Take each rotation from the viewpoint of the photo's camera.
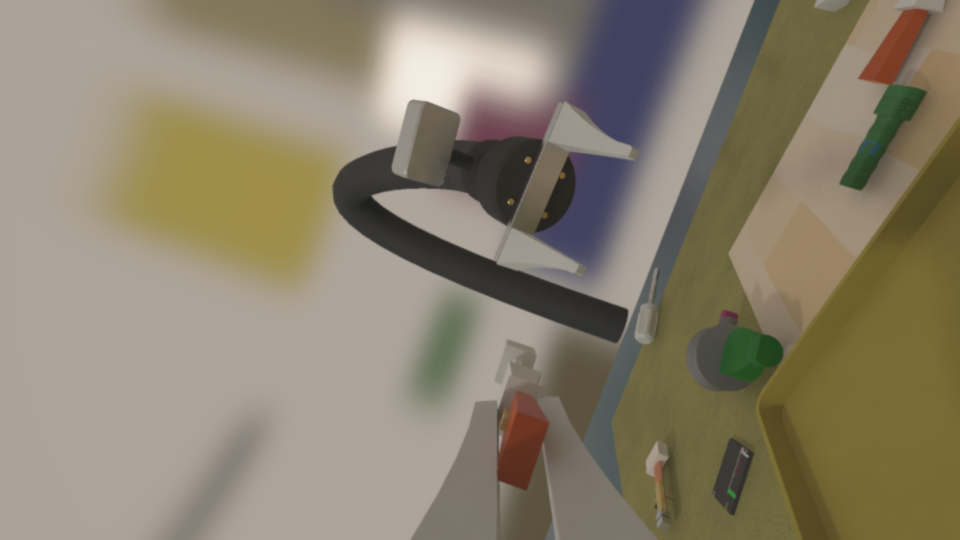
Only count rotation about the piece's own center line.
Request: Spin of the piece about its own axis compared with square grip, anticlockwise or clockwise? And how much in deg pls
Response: Clockwise, 23 deg

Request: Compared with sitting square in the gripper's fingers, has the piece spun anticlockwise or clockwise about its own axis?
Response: Clockwise
